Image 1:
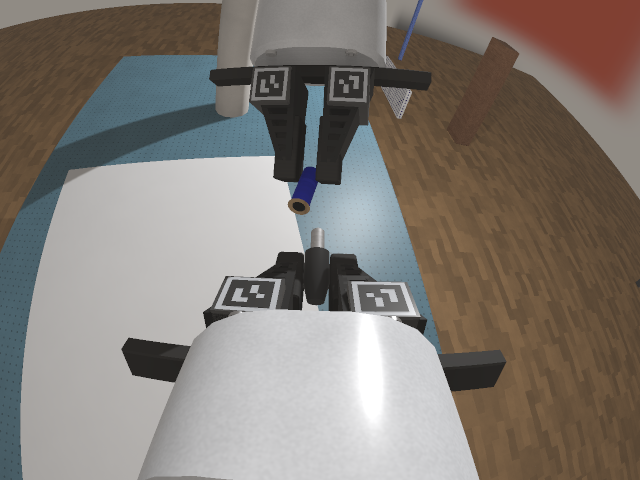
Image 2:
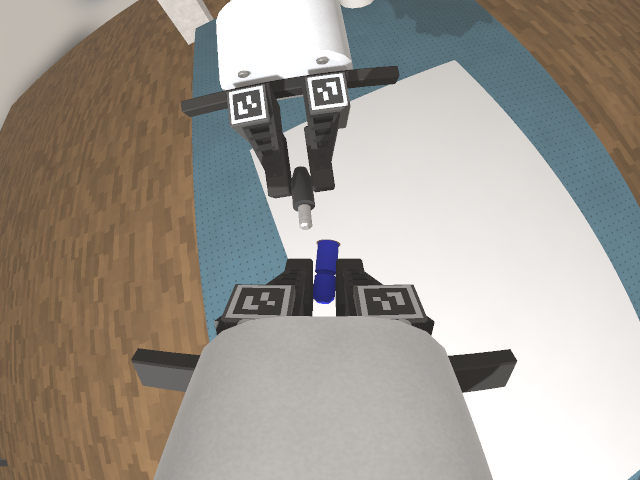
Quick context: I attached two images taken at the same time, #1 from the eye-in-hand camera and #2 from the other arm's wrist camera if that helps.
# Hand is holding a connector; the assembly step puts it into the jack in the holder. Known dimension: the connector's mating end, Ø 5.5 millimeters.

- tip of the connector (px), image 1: (318, 230)
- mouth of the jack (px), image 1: (298, 206)
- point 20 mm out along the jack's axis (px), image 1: (284, 243)
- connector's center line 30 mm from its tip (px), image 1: (315, 298)
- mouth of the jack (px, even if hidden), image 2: (328, 243)
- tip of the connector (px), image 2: (306, 227)
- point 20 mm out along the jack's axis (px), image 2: (332, 200)
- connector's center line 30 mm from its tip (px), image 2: (300, 173)
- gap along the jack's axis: 8 mm
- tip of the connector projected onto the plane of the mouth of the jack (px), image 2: (304, 245)
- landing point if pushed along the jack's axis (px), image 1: (322, 216)

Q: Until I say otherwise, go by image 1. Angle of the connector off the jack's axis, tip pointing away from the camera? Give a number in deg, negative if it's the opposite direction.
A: -3.0

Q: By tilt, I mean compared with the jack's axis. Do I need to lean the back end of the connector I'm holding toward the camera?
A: Yes.

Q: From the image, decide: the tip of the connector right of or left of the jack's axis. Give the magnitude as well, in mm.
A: right, 11 mm

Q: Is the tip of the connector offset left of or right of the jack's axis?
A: right

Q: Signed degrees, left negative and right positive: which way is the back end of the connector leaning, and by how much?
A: +12.9°

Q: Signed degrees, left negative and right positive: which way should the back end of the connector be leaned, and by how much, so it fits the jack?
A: -12.9°

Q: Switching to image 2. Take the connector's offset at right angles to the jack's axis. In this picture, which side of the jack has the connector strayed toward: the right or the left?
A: It has strayed toward the left.

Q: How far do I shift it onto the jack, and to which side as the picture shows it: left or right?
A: 10 mm to the right
